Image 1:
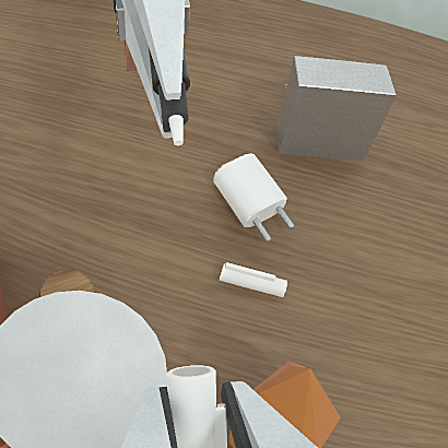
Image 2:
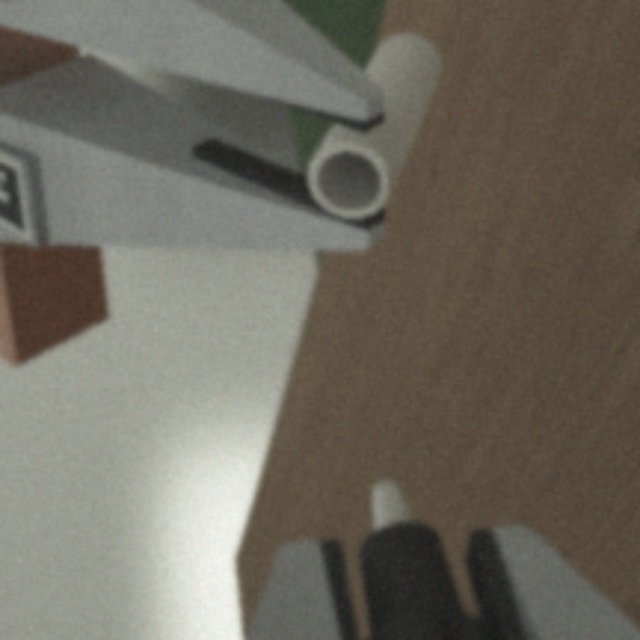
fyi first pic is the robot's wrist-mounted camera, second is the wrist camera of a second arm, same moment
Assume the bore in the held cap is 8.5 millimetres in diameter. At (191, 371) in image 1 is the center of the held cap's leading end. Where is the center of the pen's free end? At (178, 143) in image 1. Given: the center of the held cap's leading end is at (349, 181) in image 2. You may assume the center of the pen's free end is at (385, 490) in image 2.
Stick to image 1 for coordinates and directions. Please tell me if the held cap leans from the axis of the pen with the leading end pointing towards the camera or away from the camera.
towards

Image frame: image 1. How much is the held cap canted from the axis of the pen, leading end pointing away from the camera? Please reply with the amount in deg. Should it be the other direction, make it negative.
-21.7

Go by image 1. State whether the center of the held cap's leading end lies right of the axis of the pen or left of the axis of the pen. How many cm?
left, 0.14 cm

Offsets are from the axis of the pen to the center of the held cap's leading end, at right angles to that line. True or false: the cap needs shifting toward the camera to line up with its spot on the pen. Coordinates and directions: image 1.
True

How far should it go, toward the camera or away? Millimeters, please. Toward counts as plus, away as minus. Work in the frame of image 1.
+4.9 mm
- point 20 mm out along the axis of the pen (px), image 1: (185, 211)
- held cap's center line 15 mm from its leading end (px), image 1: (192, 432)
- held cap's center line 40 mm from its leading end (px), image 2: (405, 70)
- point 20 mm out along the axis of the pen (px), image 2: (353, 362)
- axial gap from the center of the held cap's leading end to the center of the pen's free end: 5.73 cm
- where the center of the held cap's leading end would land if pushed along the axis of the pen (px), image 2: (441, 480)
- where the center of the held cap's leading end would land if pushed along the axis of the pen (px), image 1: (174, 153)
